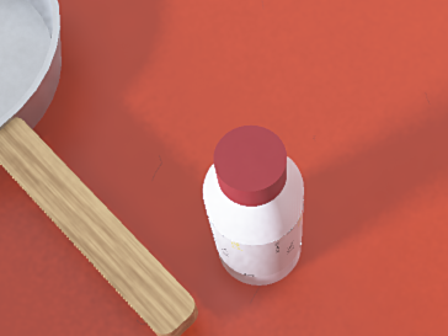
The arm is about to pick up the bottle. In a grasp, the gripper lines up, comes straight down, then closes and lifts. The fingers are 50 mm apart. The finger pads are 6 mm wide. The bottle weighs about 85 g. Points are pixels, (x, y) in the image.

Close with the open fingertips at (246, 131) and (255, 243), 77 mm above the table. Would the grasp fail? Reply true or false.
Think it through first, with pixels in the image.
Way in: clear.
The fingers overlap it by 24 mm from their tips.
Width at the pads: 34 mm
Once gripped, the pads press on it about 30° from head-on.
Weight: about 85 g
Center of mass: (256, 212), 1 mm horizontally from the middle of where it's gripped
The pads can hold that.
Answer: false
